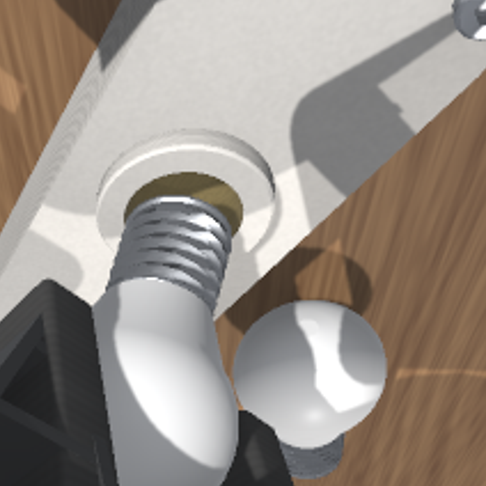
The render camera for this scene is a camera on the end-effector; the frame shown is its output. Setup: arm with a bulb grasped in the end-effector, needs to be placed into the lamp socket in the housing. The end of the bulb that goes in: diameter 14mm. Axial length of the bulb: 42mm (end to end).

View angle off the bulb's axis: 47.8°
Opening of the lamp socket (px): (182, 218)
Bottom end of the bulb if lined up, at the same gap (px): (181, 225)
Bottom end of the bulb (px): (179, 231)
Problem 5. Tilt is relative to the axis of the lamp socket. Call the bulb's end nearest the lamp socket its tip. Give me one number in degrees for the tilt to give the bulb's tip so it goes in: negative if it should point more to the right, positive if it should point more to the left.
+9.4°
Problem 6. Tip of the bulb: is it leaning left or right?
Right.
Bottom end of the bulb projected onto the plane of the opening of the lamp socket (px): (179, 224)
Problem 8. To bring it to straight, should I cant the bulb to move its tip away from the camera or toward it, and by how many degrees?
Tip away from the camera, 2.2°
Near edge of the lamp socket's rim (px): (185, 172)
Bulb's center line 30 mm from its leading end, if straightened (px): (167, 428)
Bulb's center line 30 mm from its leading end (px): (123, 428)
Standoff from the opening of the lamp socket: 1.2 mm
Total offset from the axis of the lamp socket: 1.1 mm
